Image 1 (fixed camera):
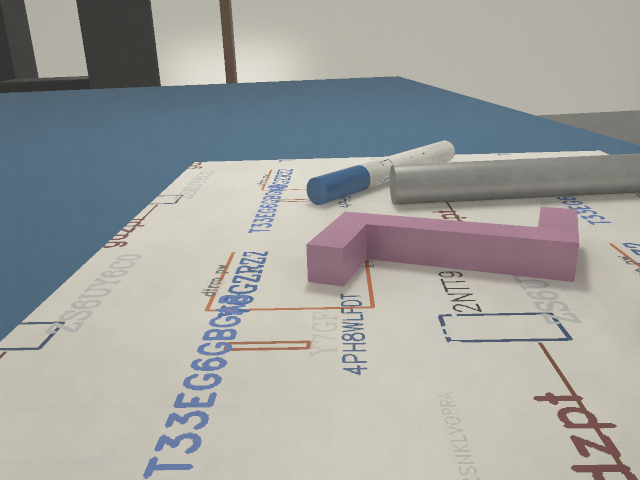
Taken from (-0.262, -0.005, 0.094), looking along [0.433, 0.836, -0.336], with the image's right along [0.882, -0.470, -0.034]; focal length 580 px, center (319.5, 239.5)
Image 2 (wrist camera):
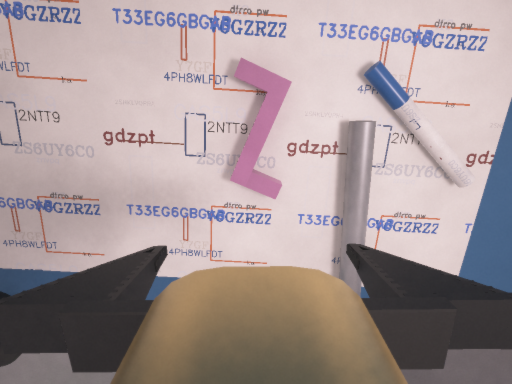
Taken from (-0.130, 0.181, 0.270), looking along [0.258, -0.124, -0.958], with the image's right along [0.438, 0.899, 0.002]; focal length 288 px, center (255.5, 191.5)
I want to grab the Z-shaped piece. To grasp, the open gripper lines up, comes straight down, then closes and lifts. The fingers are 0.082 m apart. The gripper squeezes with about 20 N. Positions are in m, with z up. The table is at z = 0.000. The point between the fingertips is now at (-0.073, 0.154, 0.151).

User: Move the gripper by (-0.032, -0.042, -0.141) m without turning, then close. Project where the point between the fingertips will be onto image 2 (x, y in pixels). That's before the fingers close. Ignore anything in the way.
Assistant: (198, 165)

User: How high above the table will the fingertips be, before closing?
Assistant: 0.010 m

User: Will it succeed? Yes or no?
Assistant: No
